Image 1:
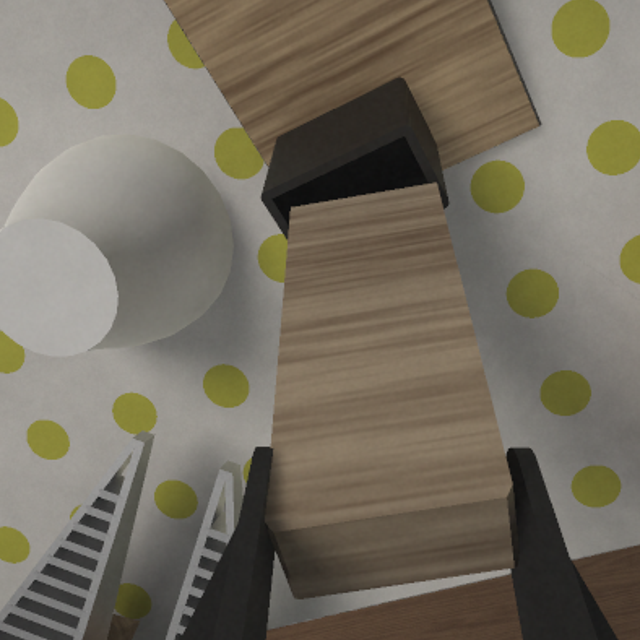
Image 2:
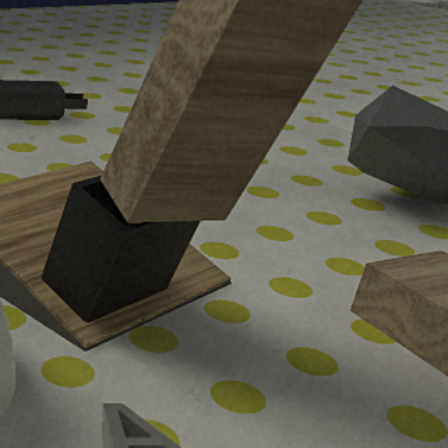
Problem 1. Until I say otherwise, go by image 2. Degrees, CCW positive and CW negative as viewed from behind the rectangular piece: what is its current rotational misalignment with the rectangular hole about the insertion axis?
-17.1°
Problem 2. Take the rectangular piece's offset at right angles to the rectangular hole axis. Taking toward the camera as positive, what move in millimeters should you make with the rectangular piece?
-3.6 mm
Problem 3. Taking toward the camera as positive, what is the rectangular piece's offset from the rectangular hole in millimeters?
3.6 mm
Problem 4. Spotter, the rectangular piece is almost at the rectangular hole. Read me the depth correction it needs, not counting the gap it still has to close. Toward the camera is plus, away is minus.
-3.6 mm
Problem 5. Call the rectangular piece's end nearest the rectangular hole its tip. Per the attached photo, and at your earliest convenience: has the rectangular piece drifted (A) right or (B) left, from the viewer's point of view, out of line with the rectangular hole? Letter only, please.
A
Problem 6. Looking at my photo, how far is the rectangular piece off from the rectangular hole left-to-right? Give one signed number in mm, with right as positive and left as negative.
+6.7 mm
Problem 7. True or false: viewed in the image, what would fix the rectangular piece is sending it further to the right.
False
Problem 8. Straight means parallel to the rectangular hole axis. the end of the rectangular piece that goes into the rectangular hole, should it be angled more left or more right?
right
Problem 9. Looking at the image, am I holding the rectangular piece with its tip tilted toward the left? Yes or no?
Yes
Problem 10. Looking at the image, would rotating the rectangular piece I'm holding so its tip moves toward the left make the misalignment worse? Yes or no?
Yes
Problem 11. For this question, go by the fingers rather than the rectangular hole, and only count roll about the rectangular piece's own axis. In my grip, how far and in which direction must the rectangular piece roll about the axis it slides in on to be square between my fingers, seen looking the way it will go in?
10.7° clockwise
